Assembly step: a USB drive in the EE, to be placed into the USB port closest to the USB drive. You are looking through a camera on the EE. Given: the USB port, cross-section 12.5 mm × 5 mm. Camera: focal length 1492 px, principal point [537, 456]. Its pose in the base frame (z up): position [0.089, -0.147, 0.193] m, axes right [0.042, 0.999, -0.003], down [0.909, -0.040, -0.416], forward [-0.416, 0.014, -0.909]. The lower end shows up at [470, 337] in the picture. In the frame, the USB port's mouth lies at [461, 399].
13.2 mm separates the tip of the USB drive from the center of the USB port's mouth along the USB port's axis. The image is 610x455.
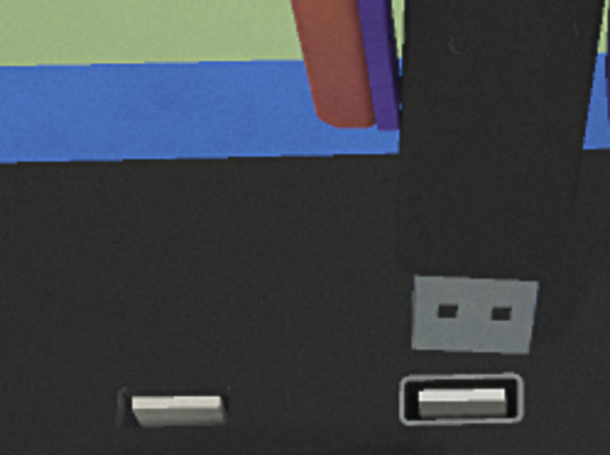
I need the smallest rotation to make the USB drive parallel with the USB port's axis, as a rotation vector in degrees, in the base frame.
[7, 16, 0]
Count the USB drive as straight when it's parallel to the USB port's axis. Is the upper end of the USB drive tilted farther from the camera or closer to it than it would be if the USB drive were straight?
farther
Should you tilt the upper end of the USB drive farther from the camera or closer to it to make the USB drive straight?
closer
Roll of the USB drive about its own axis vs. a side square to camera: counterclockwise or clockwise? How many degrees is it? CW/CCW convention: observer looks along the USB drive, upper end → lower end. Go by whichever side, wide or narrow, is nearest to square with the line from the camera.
4° counterclockwise
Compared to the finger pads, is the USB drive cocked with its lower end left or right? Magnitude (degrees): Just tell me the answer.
6° left
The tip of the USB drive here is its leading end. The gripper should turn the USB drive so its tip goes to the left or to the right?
So the tip goes to the right.
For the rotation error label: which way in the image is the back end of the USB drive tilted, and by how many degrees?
Right, 8°
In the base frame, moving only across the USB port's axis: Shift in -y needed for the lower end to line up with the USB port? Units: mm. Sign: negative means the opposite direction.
1.6
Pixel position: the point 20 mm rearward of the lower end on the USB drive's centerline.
[484, 182]
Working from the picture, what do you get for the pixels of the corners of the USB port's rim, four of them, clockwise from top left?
[404, 380], [517, 377], [518, 418], [404, 421]
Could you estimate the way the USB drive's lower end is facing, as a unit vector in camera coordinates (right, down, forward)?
[-0.10, 0.66, 0.75]
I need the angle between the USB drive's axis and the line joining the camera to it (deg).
46
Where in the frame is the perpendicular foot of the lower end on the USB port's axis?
[455, 341]
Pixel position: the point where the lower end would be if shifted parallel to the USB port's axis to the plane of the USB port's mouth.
[475, 396]
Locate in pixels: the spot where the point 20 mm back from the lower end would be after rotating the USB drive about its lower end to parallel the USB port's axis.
[460, 229]
